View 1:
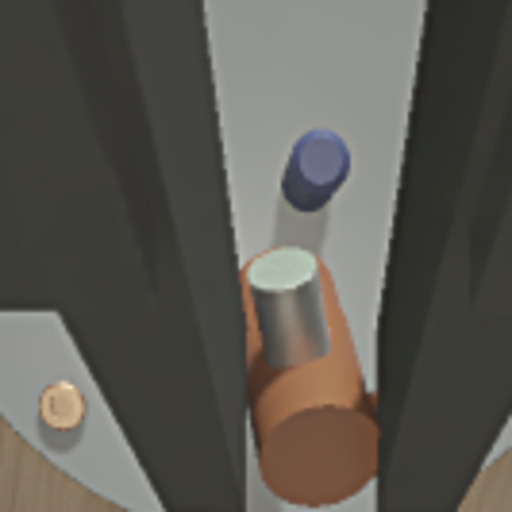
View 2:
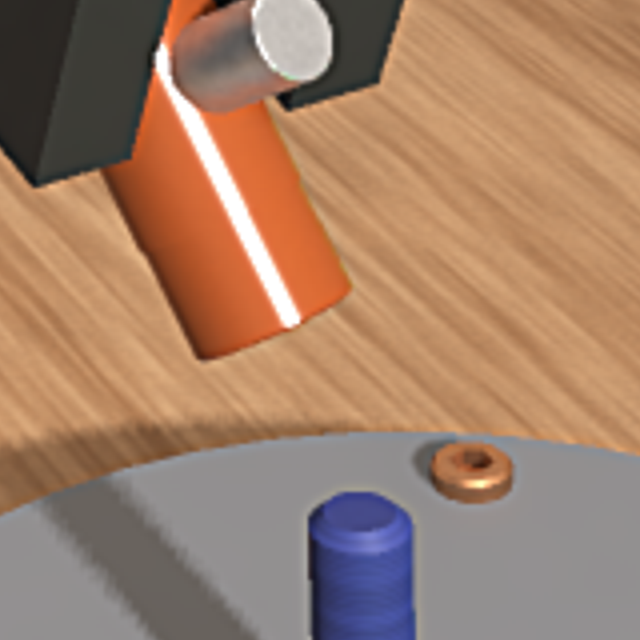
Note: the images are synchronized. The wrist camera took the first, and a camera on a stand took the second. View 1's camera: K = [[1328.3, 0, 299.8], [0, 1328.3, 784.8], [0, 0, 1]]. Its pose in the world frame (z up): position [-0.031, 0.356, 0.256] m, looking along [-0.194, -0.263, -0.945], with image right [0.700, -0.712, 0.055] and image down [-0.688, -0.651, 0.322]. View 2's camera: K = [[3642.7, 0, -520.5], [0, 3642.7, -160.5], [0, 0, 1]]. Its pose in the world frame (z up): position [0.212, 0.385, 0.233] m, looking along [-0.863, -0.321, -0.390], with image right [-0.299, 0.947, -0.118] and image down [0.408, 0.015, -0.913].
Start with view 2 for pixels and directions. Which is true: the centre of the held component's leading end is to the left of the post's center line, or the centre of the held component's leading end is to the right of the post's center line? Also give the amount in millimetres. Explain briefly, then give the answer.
Lower end at x=275, y=325, post at x=359, y=511
Gap along the axis ≈ 6.0 mm
Pushed straight on, it lands at x=278, y=394
Its miss has a component of 77.1 px left
Scale that way ≈ 14.13 px/mm
Offset = 77.1 / 14.13 = 5.5 mm
=> left, 5.5 mm
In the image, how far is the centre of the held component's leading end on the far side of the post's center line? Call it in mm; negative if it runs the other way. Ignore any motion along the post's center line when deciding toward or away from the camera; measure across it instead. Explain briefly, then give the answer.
Lower end at x=275, y=325, post at x=359, y=511
Gap along the axis ≈ 6.0 mm
Pushed straight on, it lands at x=278, y=394
Its miss has a component of 116.4 px to the far side
Scale that way ≈ 7.67 px/mm
Offset = 116.4 / 7.67 = 15.2 mm
=> 15.2
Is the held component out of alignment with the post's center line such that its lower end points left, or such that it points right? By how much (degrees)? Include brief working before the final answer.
Lower end at x=275, y=325
20 mm back along its center line: x=153, y=81
If it were straight, that would be at x=266, y=85
The difference has a component of 115.5 px left
At about 13.93 px/mm, that's 115.5 / 13.93 = 8.3 mm
Its top leans asin(8.3 / 20) = 25° that way, so its lower end points right
=> right, 25°
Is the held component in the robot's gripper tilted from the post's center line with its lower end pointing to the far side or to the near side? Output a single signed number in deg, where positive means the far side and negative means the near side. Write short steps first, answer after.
If it were straight, the held component would be seen about 59° from end-on
It's seen about 84° from end-on
Its top leans 84 - 59 = 25° to the far side, so its lower end points to the near side
=> -25
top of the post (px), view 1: x=320, y=160
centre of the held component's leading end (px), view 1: x=281, y=296
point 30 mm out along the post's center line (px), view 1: x=342, y=123
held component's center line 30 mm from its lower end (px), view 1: x=321, y=456
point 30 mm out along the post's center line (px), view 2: x=348, y=136
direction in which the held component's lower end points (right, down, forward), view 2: [0.43, 0.90, -0.10]
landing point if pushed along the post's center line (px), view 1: x=279, y=297
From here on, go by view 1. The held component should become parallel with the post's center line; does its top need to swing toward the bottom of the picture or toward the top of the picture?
up
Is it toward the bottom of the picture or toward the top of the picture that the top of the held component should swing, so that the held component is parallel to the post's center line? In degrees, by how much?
up, 33°
